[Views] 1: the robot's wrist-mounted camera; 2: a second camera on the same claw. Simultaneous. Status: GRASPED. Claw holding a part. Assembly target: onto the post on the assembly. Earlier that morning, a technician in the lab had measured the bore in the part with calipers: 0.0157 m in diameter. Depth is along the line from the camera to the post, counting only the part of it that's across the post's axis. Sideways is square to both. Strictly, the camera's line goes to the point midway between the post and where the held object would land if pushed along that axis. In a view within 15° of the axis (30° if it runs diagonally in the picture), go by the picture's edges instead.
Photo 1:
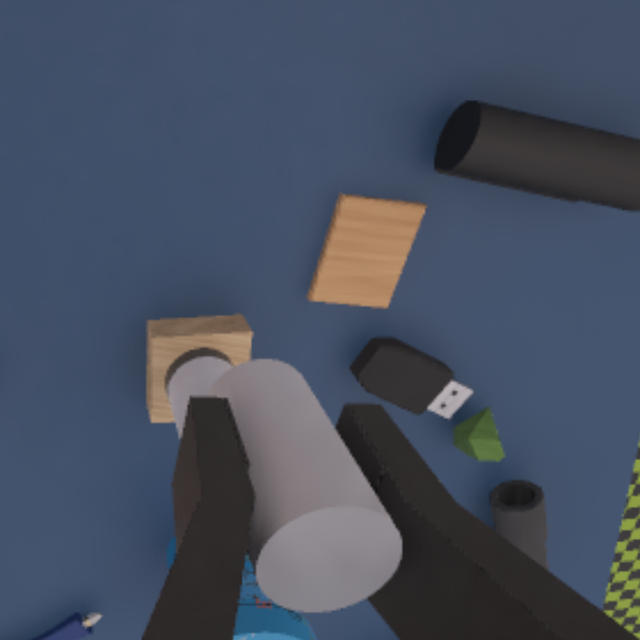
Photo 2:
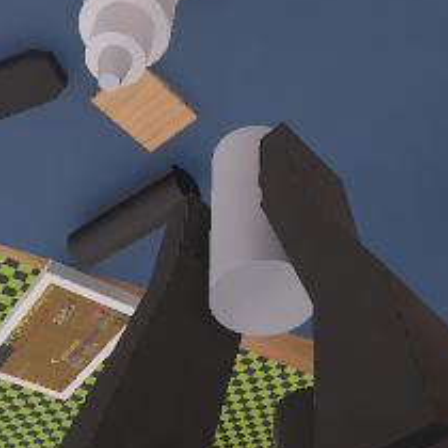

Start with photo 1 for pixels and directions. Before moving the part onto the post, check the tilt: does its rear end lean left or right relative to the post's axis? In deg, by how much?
Left, 1°
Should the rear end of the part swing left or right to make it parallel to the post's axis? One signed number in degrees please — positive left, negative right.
-1
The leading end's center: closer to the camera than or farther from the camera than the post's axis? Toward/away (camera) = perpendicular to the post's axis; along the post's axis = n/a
Closer
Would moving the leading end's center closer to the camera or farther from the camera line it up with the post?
Farther
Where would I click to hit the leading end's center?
[255, 405]
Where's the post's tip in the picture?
[261, 541]
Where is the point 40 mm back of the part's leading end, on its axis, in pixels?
[323, 551]
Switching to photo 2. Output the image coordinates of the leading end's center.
[255, 161]
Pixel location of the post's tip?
[108, 82]
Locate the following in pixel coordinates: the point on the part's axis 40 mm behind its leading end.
[263, 290]
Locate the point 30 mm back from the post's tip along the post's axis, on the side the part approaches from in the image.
[82, 167]
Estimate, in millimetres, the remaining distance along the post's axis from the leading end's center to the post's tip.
2.1 mm
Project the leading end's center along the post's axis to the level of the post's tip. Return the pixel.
[255, 155]
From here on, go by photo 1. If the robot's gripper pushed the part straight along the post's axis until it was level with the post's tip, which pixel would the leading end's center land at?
[253, 400]
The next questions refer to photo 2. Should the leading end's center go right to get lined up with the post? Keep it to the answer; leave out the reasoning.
No
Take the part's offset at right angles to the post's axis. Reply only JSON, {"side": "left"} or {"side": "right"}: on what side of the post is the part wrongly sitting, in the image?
{"side": "right"}
